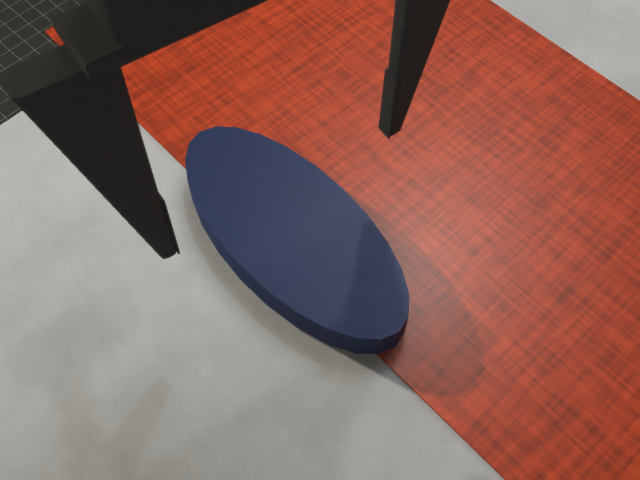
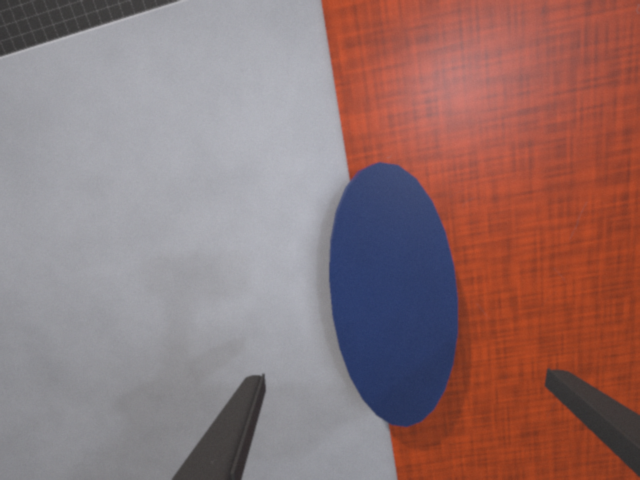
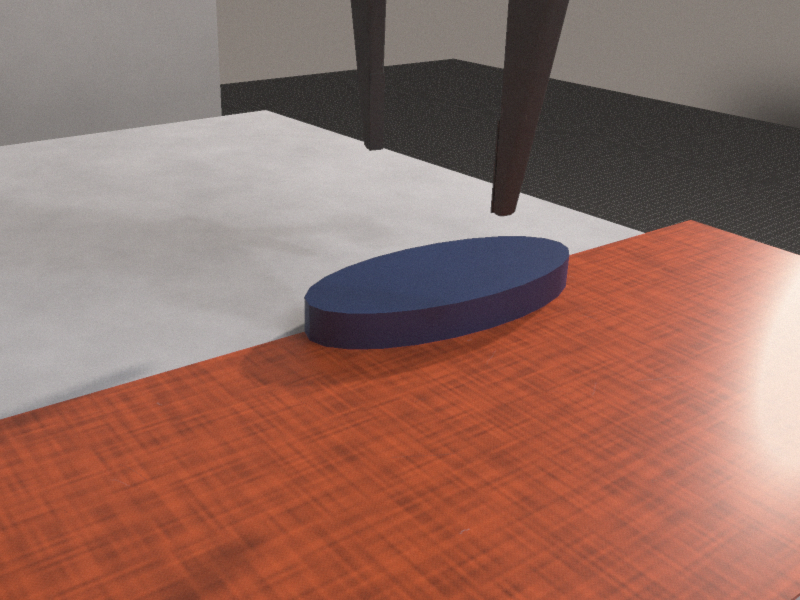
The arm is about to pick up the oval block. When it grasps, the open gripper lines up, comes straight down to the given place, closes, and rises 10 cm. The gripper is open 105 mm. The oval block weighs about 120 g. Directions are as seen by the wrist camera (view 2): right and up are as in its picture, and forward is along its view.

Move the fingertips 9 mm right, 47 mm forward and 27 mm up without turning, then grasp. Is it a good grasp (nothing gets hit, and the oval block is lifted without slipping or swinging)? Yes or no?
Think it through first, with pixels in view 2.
Open fingertips: (298, 290) and (494, 284)
Their height above the table: 9 mm
Way in: clear.
The fingers overlap it by 8 mm from their tips.
Width at the pads: 65 mm
Once gripped, the pads press on it about 5° from head-on.
Weight: about 120 g
Center of mass: (391, 301), 9 mm horizontally from the middle of where it's gripped
The pads can hold that.
Answer: Yes
